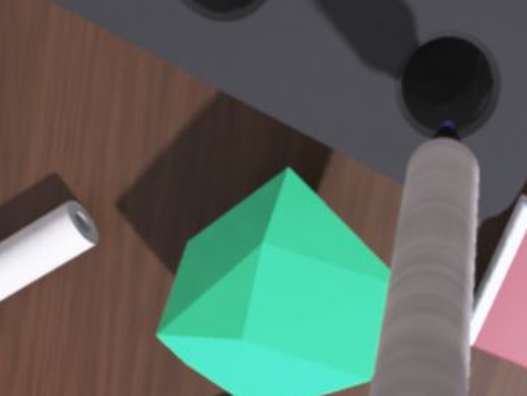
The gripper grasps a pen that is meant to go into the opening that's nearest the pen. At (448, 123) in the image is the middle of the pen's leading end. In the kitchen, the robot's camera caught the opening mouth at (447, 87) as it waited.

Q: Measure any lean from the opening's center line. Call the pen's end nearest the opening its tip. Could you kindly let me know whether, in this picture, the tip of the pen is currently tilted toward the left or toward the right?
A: The tip is tilted toward the right.
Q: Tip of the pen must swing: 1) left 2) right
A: 1
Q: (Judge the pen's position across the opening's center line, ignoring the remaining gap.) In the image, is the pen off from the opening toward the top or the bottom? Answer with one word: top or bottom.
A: bottom
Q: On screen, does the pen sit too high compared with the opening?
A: No
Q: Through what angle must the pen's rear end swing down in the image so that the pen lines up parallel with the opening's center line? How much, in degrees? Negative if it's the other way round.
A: -6
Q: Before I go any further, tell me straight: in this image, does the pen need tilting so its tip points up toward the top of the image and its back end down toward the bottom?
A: No
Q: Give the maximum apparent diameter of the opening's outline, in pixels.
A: 97 px
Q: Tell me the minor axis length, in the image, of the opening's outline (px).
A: 91 px
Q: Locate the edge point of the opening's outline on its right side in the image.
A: (493, 86)
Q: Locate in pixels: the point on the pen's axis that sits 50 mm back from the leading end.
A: (431, 277)
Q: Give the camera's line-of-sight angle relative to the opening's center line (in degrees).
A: 14 deg
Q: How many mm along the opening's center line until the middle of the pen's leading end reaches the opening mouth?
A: Can't tell exactly from nearly end-on: roughly 0 to 8 mm. A look from the side would settle it.
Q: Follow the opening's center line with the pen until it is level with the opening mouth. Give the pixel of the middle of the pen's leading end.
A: (446, 119)
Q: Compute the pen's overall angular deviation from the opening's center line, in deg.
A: 10 deg
